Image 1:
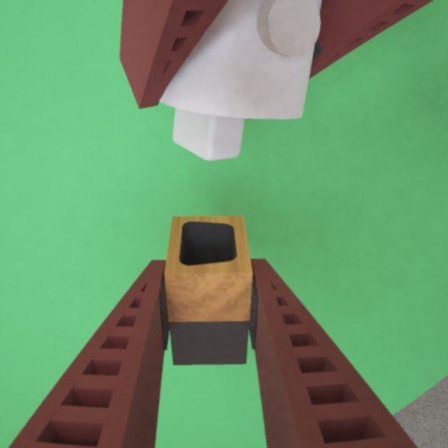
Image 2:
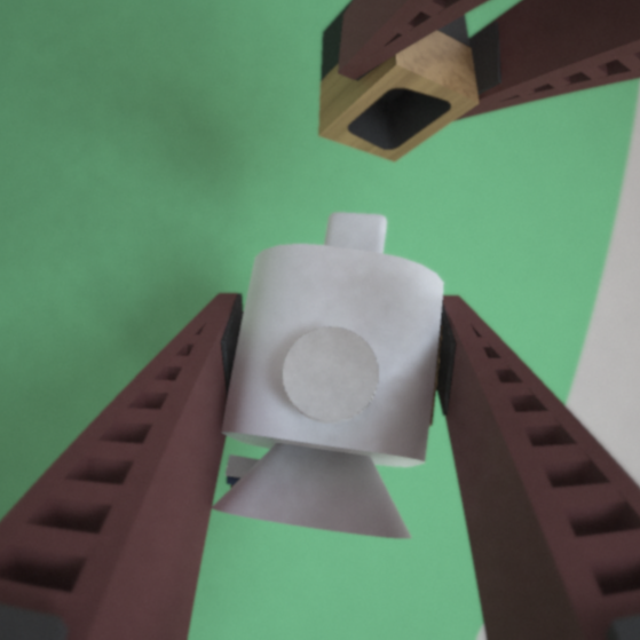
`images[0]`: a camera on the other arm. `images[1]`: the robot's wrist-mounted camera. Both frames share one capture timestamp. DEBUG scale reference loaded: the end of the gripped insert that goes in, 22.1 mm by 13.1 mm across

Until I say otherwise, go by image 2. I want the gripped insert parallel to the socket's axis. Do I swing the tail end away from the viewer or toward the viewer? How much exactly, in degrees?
away, 2°
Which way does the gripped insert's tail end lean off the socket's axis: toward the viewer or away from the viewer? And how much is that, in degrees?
toward, 2°
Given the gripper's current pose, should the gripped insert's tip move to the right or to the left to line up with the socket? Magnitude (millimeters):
right, 9.7 mm
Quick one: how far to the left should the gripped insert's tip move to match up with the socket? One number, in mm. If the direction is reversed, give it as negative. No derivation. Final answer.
-9.7
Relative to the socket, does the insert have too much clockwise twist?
No.
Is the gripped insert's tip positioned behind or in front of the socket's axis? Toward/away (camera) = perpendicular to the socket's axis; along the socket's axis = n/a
behind
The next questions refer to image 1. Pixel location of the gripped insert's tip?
(206, 149)
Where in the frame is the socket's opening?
(208, 241)
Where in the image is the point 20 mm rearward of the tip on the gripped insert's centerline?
(214, 84)
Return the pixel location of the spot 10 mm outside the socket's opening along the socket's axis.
(207, 210)
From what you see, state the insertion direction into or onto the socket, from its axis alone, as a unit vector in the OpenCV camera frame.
[0.01, 0.84, 0.55]
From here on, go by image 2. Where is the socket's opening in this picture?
(395, 119)
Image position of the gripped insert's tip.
(356, 232)
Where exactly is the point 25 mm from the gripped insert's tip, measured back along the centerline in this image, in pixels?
(341, 333)
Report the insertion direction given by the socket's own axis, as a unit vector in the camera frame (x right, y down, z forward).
[0.00, -0.95, 0.30]
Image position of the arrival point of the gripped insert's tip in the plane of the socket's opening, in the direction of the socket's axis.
(356, 151)
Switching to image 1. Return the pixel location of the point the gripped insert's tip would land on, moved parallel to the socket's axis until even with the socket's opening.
(207, 214)
